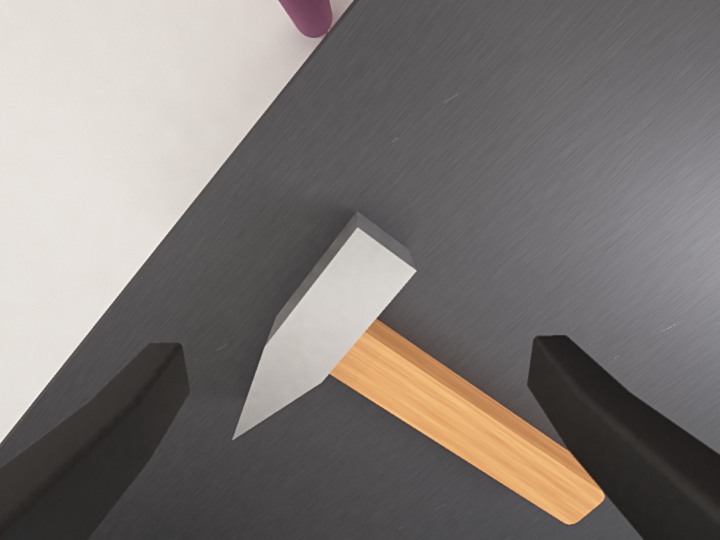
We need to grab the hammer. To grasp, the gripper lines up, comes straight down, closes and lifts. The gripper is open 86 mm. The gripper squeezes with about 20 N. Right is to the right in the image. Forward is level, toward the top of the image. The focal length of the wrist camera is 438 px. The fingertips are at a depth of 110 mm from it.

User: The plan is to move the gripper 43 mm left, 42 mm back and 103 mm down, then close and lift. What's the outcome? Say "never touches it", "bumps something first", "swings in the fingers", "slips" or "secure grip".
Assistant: bumps something first

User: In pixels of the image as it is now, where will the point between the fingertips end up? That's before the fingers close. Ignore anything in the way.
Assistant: [271, 327]

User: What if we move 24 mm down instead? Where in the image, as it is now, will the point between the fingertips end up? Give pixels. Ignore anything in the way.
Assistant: [357, 323]

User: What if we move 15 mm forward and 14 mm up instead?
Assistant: [359, 340]
